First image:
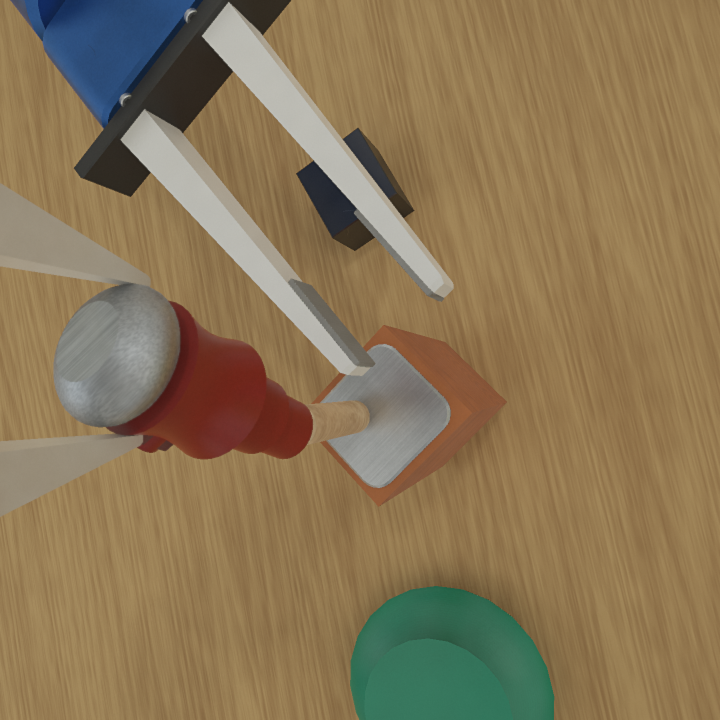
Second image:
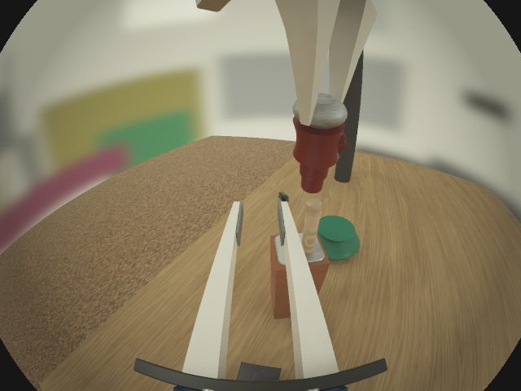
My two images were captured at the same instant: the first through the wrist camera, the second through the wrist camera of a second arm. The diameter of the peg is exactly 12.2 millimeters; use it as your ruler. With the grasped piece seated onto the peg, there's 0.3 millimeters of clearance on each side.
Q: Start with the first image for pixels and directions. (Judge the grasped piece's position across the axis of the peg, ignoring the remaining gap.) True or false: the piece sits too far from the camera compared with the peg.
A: False
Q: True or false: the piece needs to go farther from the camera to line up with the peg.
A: True
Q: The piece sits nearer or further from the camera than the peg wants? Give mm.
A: Nearer, 3.9 mm.
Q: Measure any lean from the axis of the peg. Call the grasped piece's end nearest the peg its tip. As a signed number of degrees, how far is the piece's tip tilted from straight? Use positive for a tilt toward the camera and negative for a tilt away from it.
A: +8°
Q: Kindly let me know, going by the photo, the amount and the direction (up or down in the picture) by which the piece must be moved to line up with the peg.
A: Up, 0.6 mm
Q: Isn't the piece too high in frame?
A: No
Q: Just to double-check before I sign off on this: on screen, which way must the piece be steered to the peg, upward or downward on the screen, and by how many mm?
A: Upward, 0.6 mm
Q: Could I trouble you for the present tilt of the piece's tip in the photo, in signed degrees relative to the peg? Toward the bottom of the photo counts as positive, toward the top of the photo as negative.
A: +20°
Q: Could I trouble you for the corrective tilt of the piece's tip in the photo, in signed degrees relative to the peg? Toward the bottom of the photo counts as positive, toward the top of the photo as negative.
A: -20°
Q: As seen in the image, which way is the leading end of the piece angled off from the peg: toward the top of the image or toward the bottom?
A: bottom
